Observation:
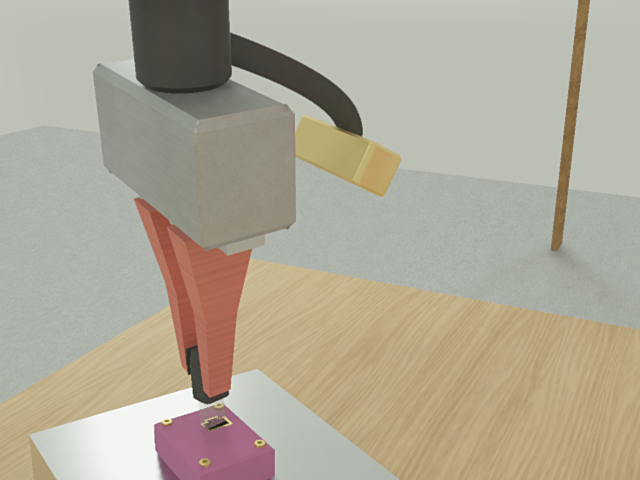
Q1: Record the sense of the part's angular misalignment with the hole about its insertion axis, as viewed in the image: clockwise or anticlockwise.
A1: anticlockwise
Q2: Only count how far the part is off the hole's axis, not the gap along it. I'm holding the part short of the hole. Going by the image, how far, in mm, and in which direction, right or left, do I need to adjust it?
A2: 1.9 mm, right
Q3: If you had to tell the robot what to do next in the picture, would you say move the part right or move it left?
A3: I'd say move it right.
